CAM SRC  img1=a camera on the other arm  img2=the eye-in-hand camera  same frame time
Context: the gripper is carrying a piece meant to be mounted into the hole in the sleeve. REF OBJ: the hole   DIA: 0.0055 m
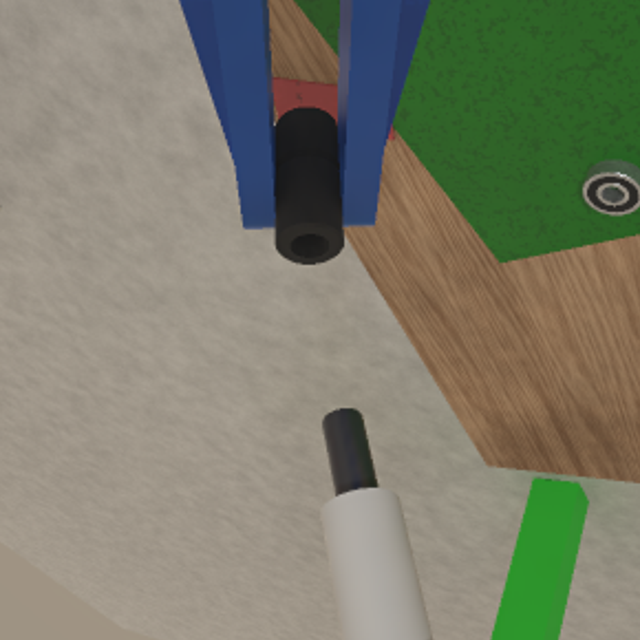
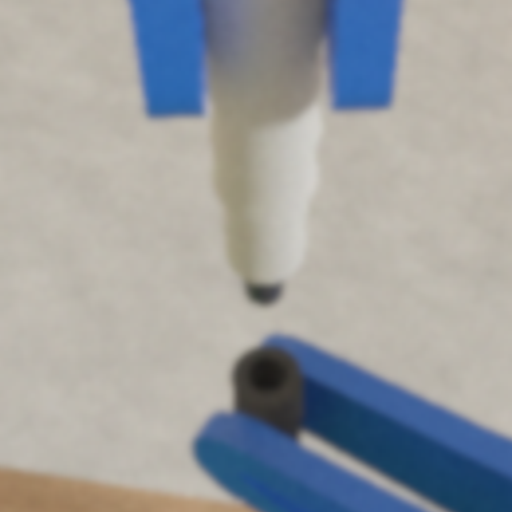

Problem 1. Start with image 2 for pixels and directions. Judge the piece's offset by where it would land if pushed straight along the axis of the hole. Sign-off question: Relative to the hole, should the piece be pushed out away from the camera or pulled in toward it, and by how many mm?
Out away from the camera, 3.8 mm
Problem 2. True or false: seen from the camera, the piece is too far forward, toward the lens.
True
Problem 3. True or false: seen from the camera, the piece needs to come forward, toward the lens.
False
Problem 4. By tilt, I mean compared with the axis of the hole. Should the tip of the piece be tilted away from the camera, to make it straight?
No
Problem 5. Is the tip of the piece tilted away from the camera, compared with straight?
Yes
